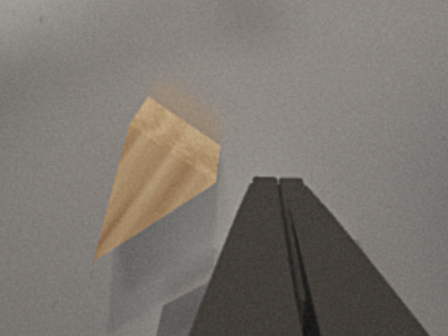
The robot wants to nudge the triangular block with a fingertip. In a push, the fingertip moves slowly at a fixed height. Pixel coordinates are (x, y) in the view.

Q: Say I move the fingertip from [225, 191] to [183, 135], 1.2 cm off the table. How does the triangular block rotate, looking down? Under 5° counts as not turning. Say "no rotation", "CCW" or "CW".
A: CCW
